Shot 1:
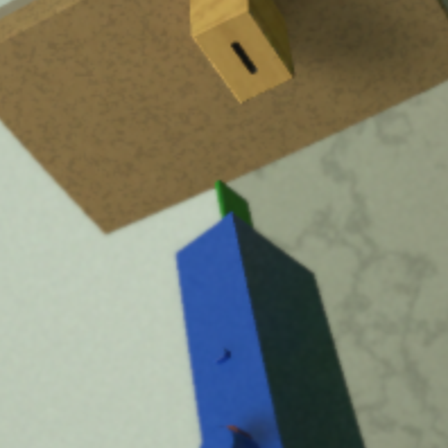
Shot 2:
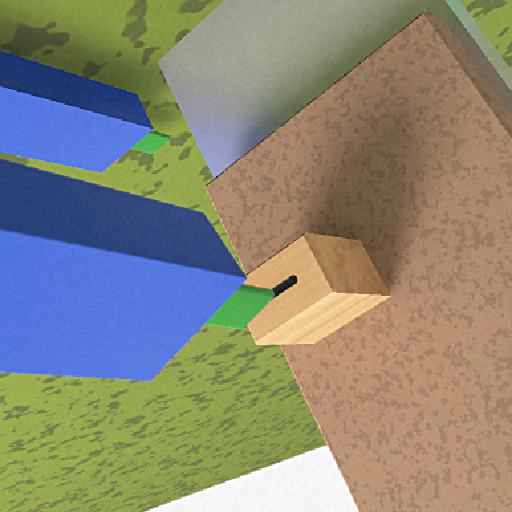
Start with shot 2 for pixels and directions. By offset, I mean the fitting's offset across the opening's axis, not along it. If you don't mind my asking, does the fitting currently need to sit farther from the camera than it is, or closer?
farther

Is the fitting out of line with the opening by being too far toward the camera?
Yes

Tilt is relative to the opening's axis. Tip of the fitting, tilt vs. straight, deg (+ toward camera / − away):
3°

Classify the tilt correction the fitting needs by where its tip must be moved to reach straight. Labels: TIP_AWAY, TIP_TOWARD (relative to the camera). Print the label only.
TIP_AWAY

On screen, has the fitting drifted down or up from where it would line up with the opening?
Down

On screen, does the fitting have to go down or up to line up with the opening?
Up

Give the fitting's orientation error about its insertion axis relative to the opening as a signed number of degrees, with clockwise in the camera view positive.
-12°

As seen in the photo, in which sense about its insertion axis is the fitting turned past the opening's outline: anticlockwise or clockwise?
anticlockwise

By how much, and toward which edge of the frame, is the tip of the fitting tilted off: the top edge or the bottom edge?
4° toward the bottom edge

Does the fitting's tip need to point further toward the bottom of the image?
No

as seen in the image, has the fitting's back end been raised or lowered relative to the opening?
it's been raised.
